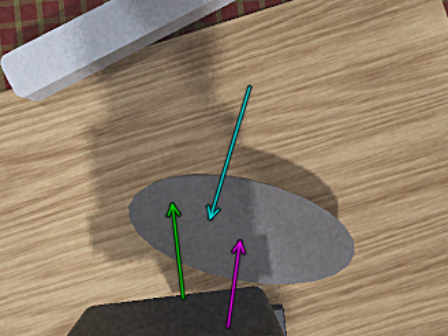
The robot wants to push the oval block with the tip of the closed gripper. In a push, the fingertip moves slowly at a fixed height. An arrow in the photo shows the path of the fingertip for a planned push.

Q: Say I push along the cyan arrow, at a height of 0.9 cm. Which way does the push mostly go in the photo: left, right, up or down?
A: down

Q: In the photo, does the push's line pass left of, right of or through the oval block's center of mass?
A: Left of it

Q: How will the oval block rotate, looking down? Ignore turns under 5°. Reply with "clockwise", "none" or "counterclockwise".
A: counterclockwise
